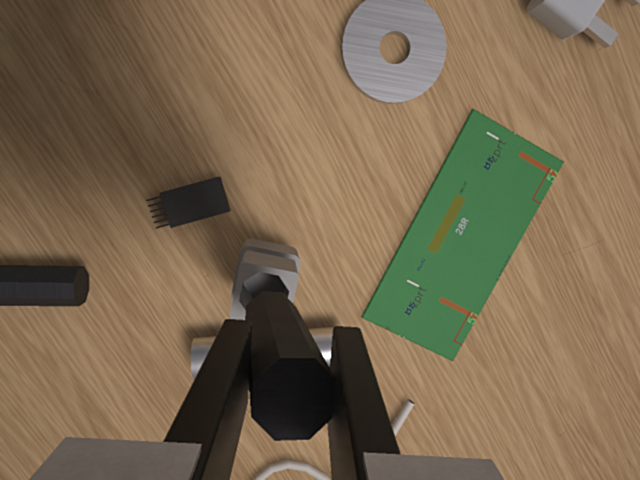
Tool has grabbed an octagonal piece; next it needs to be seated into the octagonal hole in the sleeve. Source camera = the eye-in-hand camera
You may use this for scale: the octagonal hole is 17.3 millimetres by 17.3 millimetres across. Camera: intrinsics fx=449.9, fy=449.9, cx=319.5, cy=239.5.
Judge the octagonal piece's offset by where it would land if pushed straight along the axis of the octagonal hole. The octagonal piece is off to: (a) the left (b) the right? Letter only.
b

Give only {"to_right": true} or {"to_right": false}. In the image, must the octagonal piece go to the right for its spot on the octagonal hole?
{"to_right": false}

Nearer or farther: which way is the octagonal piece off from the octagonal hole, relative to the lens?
Farther

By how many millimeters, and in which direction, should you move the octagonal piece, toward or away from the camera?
1.9 mm toward the camera

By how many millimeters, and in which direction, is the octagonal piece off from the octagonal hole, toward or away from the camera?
1.9 mm away from the camera

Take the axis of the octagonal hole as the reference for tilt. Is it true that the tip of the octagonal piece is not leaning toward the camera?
Yes

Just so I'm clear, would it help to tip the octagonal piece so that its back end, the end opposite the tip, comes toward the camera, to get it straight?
No

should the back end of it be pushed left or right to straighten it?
left

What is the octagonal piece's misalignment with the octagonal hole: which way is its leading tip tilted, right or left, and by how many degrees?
Left, 4.8 degrees
